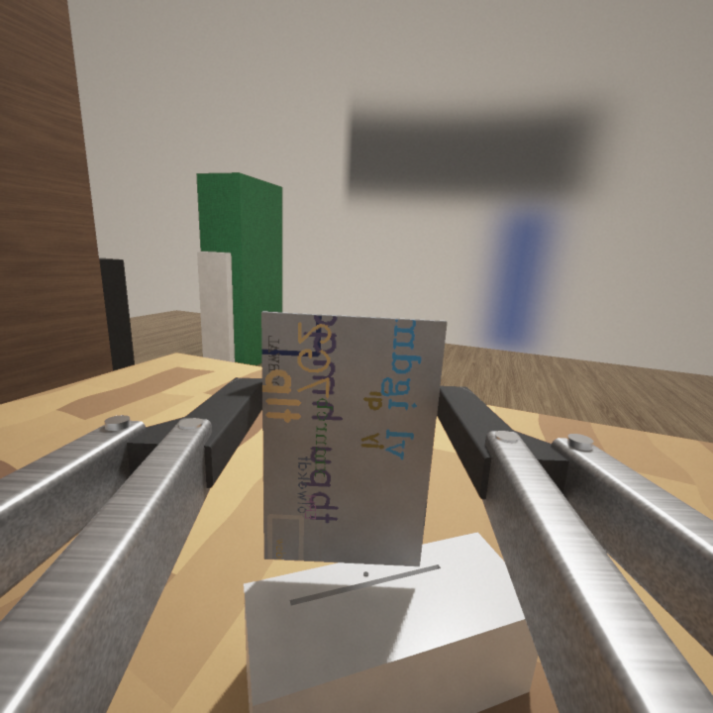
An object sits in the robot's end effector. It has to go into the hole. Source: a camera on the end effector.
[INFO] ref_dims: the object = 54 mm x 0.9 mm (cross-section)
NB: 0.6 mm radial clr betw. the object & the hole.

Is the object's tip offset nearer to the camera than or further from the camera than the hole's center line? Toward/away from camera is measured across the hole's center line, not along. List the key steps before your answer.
Lower end at (341, 562), hole at (370, 583)
Gap along the axis ≈ 6.0 mm
Pushed straight in, it lands at (341, 576)
Its miss has a component of 4.1 px further from the camera
Scale that way ≈ 2.38 px/mm
Offset = 4.1 / 2.38 = 1.7 mm
Final answer: further
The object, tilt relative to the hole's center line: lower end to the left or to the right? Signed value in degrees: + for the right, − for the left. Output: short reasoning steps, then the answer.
Lower end at (341, 562)
50 mm back along its center line: (348, 429)
If it were straight, that would be at (348, 431)
The difference has a component of 0.2 px to the left
At about 3.19 px/mm, that's 0.2 / 3.19 = 0.1 mm
Its tail end leans asin(0.1 / 50) = 0° that way
Final answer: 0
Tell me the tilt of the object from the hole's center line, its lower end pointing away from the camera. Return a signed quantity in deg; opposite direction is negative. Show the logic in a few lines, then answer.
Lower end at (341, 562)
50 mm back along its center line: (348, 429)
If it were straight, that would be at (348, 431)
The difference has a component of 1.3 px further from the camera
At about 1.45 px/mm, that's 1.3 / 1.45 = 0.9 mm
Its tail end leans asin(0.9 / 50) = 1° that way, so its lower end points nearer to the camera
Final answer: -1
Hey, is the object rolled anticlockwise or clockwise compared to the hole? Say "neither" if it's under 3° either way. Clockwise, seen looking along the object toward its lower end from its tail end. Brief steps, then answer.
Across its lower end, its midline runs from (268, 558) to (415, 566)
Matched to the hole, that would run from (266, 578) to (408, 548)
So it's rolled about 19° clockwise
Final answer: clockwise
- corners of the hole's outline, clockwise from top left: (290, 600), (437, 564), (440, 568), (291, 605)
